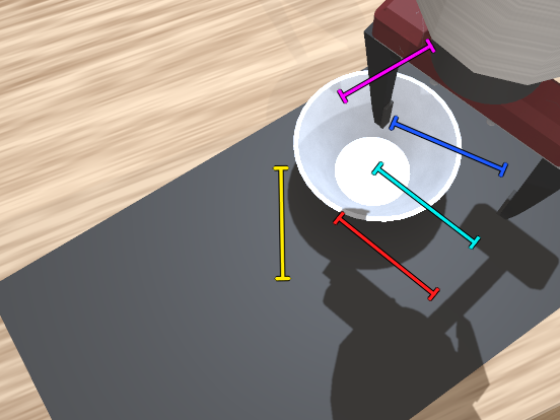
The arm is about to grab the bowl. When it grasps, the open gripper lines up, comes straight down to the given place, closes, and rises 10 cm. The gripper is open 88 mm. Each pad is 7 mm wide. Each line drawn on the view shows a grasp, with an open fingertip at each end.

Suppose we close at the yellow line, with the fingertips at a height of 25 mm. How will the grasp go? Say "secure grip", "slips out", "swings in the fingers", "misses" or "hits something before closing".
misses
